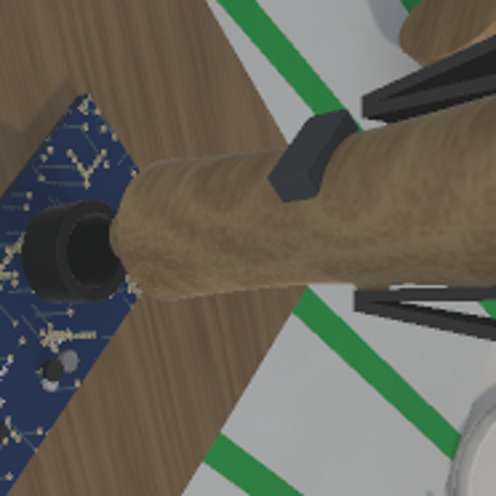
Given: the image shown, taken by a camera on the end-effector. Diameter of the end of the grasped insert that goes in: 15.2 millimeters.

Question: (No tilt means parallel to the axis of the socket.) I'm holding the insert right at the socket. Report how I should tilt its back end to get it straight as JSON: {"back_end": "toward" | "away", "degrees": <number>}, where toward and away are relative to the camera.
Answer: {"back_end": "away", "degrees": 3}
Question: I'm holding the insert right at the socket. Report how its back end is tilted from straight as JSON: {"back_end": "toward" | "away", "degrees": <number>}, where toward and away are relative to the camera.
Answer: {"back_end": "toward", "degrees": 3}
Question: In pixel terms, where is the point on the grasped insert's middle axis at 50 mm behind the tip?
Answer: (411, 202)
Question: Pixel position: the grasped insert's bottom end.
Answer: (128, 235)
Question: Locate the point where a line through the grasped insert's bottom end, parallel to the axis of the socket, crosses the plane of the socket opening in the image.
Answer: (83, 240)
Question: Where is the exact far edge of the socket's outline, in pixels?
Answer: (121, 248)
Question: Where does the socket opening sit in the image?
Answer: (95, 251)
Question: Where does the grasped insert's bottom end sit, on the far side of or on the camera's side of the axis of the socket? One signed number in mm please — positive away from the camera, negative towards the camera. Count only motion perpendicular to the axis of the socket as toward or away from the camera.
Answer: -3.4
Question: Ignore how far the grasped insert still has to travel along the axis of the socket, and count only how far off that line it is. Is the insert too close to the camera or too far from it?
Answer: Too close
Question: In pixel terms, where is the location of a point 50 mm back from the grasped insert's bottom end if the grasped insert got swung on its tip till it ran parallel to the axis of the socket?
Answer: (422, 203)
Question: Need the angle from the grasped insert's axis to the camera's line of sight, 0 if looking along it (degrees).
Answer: 46°
